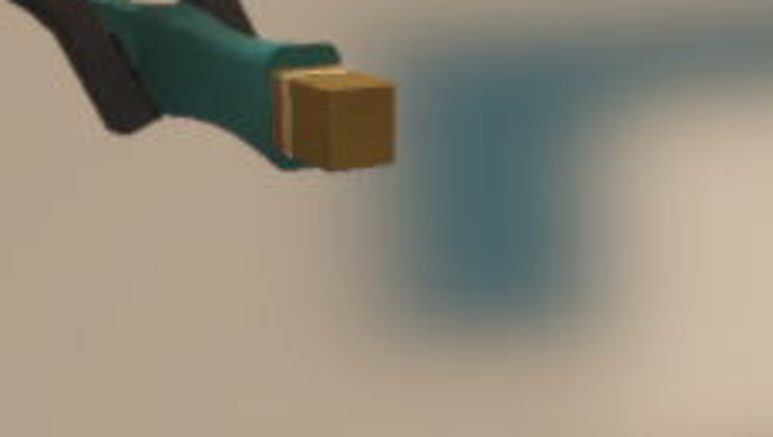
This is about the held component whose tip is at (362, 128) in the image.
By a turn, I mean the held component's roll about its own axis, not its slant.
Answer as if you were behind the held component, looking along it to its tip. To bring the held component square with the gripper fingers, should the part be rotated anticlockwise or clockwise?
Clockwise
